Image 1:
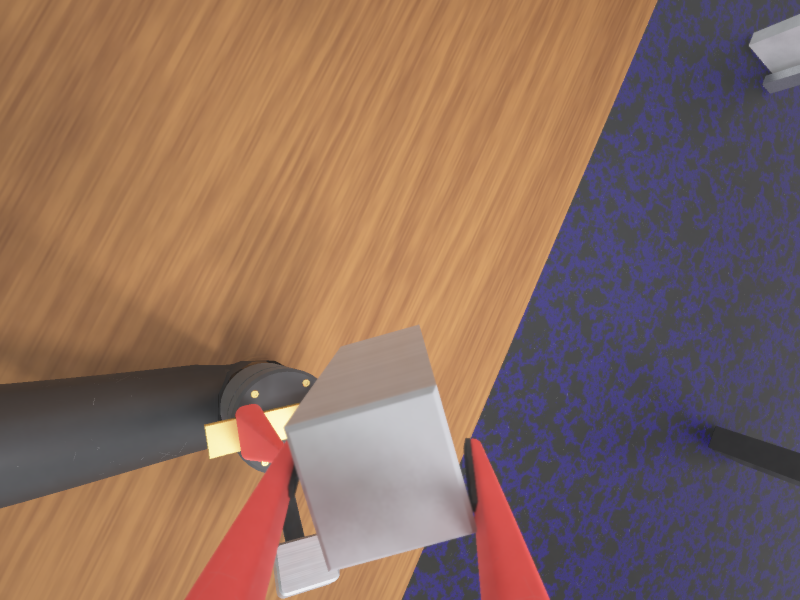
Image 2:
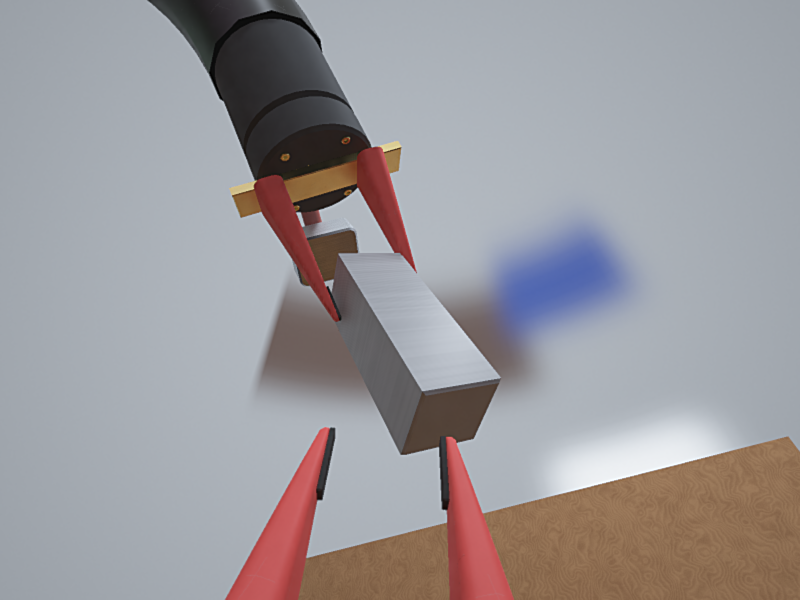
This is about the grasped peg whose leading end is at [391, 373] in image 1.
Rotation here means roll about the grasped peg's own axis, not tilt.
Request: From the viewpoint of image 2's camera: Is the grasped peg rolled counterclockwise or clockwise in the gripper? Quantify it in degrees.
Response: 20 degrees clockwise

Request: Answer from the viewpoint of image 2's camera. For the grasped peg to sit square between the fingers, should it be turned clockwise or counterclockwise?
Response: Counterclockwise

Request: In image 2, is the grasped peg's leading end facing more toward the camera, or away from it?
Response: Toward
